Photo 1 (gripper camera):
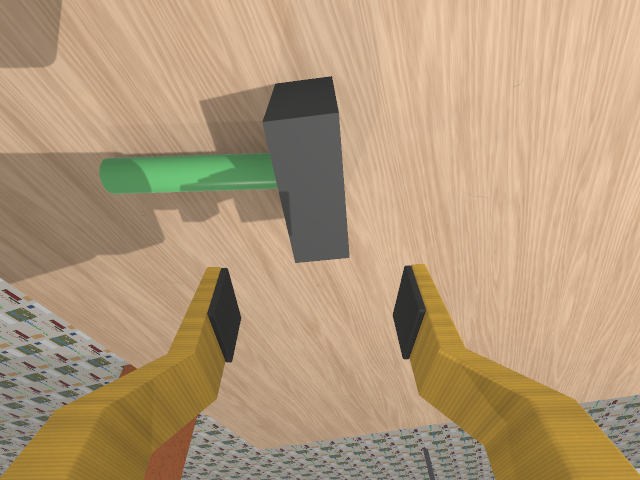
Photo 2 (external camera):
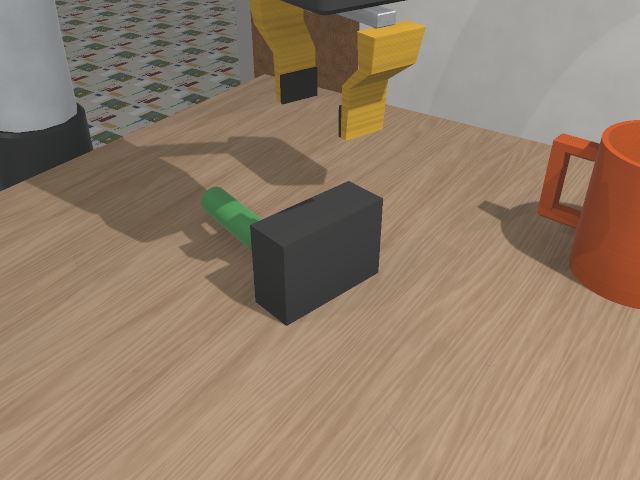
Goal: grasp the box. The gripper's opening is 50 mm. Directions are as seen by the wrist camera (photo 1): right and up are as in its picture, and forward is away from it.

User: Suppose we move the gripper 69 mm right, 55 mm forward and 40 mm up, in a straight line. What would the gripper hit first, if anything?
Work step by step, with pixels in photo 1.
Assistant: Path of the gripper's tip: (316, 292) to (460, 190)
Height above the table: 113 mm to 47 mm
Nothing is in the way.
Answer: Nothing

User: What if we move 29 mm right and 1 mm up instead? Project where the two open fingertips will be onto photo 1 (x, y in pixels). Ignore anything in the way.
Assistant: (328, 289) and (490, 287)
